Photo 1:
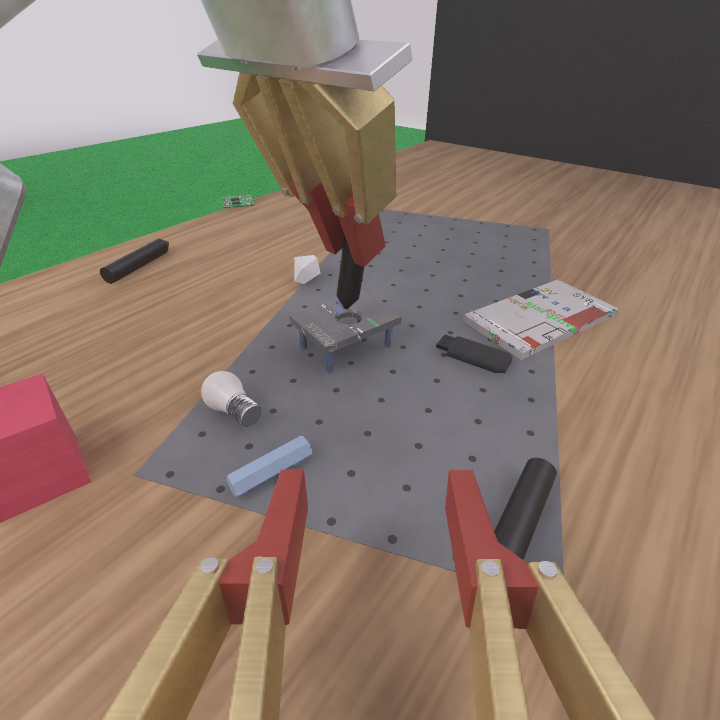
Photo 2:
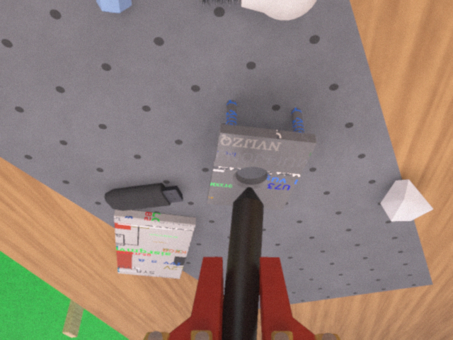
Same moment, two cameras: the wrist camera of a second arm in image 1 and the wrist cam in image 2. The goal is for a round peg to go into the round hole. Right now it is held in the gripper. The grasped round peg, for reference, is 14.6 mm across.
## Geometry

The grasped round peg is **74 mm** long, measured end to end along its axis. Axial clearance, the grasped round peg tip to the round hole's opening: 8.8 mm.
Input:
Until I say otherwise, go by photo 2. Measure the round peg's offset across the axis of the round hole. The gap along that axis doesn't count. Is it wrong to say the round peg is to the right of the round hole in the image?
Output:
Yes
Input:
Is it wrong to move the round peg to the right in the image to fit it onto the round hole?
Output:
No
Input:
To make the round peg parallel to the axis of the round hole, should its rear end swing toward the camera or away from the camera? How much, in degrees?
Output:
toward, 6 degrees
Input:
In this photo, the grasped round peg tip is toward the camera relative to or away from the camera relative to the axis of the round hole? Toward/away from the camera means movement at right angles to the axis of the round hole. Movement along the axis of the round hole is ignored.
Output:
toward
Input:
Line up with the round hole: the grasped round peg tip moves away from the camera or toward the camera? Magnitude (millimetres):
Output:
away, 4 mm
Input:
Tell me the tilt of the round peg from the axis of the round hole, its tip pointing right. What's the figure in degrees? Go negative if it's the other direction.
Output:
+5
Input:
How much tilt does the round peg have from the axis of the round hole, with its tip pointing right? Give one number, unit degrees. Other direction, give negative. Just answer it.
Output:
+5
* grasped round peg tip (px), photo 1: (346, 308)
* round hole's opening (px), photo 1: (349, 316)
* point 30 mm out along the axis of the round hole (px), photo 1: (349, 275)
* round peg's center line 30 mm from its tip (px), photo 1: (352, 265)
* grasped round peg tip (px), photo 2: (249, 188)
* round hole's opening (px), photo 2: (251, 178)
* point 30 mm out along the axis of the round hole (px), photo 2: (253, 232)
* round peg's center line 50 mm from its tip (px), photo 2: (241, 295)
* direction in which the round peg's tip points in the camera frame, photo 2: [0.10, -0.85, 0.51]
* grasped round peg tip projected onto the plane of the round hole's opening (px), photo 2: (249, 173)
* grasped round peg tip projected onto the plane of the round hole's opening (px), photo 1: (346, 319)
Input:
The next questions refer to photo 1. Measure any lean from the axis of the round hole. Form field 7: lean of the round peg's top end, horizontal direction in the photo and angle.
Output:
Right, 8°
